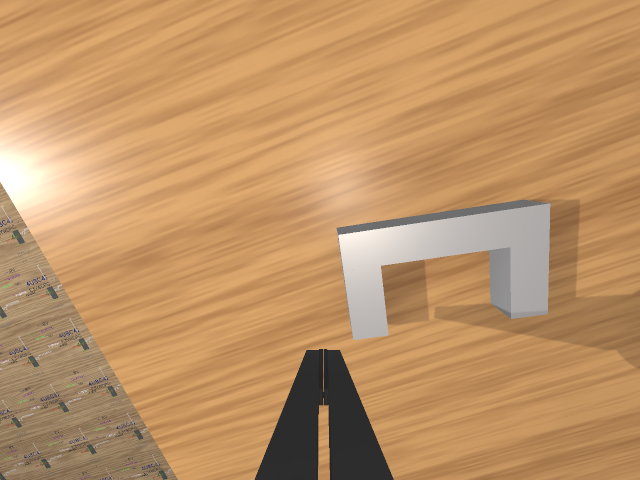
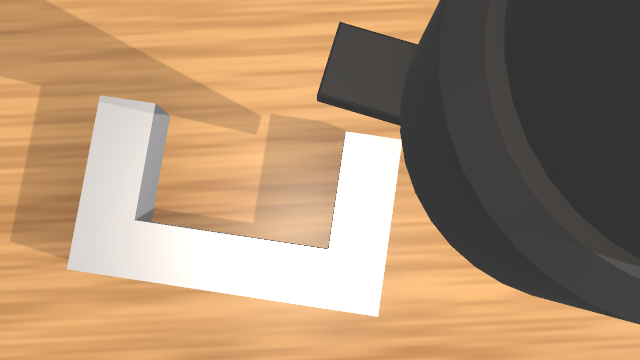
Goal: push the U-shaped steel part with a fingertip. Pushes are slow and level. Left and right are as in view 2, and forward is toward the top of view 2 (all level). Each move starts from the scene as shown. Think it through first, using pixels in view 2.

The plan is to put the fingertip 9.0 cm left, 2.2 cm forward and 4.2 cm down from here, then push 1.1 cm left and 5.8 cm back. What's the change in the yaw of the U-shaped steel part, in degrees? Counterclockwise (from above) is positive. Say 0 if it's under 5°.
Center of mass: (237, 225)
Path: (210, 131) to (179, 277)
Looking along the push, its line passes 1.8 cm right of the center of mass.
Pushing on the right turns it counterclockwise.
Answer: 14

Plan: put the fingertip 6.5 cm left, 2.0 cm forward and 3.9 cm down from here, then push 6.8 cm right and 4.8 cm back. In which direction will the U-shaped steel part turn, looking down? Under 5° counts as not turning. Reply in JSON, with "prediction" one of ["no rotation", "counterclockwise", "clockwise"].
Center of mass: (237, 225)
Path: (274, 137) to (448, 257)
Looking along the push, its line passes 3.7 cm left of the center of mass.
Pushing on the left turns it clockwise.
Answer: {"prediction": "clockwise"}

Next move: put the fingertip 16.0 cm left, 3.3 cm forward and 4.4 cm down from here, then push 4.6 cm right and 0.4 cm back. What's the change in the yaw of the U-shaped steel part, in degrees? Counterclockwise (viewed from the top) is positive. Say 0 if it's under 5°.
Center of mass: (237, 225)
Path: (41, 107) to (154, 116)
Looking along the push, its line passes 4.2 cm left of the center of mass.
Pushing on the left turns it clockwise.
Answer: -13
